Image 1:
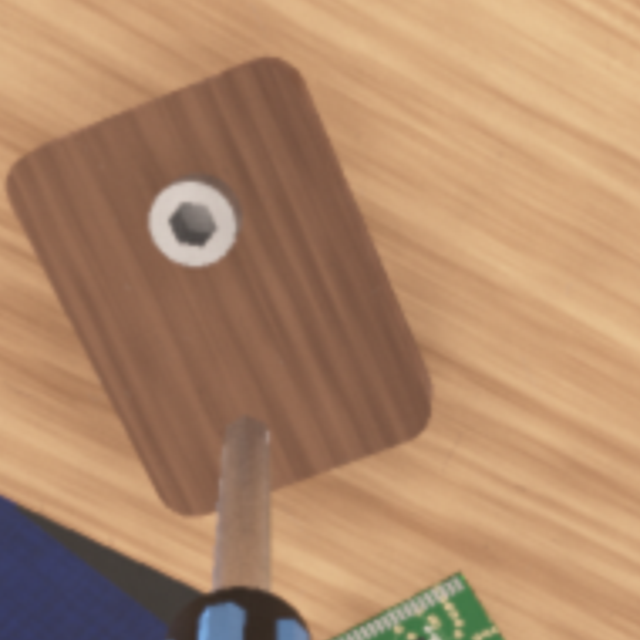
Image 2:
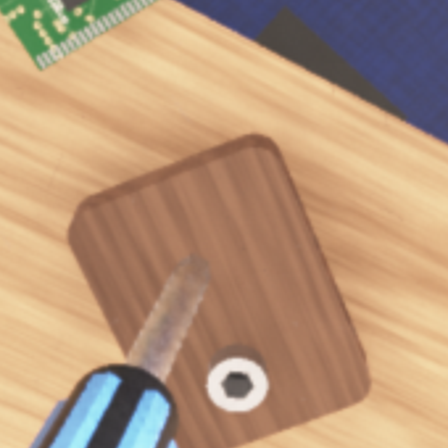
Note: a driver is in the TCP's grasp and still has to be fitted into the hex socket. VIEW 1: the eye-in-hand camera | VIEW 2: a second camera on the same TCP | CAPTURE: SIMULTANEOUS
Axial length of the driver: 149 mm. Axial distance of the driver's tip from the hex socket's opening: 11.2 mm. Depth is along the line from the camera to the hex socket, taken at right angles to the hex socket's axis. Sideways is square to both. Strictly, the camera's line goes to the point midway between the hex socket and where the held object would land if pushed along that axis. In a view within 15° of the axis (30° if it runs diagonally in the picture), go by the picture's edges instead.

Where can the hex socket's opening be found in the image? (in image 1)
[192, 224]
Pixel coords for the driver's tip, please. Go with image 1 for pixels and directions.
[247, 435]
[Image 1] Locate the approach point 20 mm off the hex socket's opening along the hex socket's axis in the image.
[173, 248]
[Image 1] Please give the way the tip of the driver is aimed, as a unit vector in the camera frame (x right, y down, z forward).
[-0.15, -0.38, 0.91]
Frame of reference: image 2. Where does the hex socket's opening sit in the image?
[237, 385]
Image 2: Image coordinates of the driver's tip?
[194, 269]
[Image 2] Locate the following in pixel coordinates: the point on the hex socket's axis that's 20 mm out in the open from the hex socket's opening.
[236, 421]
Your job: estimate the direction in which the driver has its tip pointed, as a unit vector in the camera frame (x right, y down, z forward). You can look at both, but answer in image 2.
[0.12, -0.28, 0.95]
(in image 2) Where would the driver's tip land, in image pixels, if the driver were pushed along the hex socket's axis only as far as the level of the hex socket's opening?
[196, 253]
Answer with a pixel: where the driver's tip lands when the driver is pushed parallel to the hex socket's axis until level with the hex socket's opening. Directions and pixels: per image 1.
[254, 416]
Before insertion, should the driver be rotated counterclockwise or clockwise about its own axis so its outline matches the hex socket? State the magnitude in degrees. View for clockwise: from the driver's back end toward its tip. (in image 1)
20° counterclockwise
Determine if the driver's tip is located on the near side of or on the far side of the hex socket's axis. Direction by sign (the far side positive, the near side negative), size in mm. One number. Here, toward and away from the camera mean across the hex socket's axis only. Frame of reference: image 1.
30
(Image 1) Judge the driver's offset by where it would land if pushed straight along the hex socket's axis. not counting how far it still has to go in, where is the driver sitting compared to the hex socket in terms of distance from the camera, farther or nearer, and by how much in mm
farther, 30 mm
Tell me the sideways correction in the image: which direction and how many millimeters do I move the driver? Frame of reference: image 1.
Left, 30 mm
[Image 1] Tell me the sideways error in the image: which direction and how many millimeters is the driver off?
Right, 30 mm
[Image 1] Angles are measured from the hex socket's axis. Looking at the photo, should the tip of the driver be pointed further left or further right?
It should be pointed further right.
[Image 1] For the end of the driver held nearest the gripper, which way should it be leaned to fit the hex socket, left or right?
left
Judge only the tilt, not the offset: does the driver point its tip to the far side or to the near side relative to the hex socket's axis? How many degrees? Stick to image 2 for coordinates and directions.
2° to the far side
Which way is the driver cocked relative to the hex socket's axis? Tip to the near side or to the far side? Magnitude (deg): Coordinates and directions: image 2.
2° to the far side
